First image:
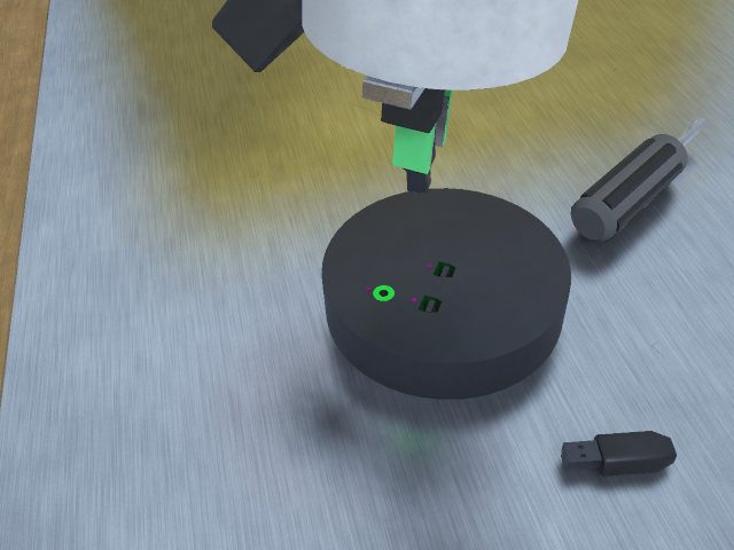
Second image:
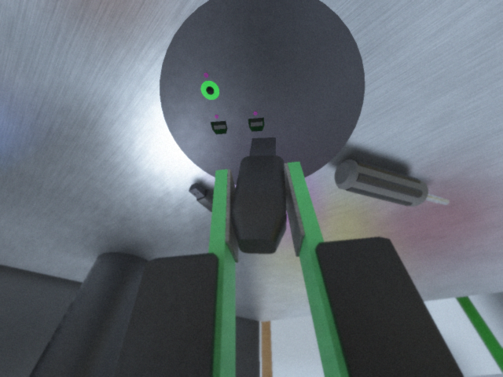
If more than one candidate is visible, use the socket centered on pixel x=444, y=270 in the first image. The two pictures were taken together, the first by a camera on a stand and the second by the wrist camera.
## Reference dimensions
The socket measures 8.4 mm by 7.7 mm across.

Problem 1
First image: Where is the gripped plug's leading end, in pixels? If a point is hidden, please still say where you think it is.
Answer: (419, 186)
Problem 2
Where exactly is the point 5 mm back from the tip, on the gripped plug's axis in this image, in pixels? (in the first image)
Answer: (419, 176)
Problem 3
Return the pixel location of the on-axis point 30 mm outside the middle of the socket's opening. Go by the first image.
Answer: (447, 214)
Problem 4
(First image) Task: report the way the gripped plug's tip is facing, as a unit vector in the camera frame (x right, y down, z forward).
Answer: [0.08, 0.66, 0.74]
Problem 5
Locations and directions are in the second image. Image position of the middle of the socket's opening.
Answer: (256, 124)
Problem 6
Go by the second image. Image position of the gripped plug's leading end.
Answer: (264, 146)
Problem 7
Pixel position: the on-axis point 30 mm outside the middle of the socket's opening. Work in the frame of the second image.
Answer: (256, 160)
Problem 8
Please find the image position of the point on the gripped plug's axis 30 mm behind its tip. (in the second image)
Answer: (259, 216)
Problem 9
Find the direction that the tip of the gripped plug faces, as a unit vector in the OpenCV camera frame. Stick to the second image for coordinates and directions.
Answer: [0.08, -0.72, 0.69]
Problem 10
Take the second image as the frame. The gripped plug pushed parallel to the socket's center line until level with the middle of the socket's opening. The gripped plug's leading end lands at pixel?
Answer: (262, 100)
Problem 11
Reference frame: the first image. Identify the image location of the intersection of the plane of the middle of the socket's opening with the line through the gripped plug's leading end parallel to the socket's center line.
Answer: (418, 257)
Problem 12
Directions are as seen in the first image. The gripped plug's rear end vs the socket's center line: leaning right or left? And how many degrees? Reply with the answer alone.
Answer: left, 2 deg
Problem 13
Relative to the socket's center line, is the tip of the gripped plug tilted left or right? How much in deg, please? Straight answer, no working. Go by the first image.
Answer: right, 2 deg
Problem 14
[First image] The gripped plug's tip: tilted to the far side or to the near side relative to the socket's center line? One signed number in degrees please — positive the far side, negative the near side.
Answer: 3
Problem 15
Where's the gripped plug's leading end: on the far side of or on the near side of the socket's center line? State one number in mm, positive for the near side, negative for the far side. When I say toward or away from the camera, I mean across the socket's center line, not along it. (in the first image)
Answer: -7.3
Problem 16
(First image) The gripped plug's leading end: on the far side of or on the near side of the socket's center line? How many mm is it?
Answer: far side, 7.3 mm
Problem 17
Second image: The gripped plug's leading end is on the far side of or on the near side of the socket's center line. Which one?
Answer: near side
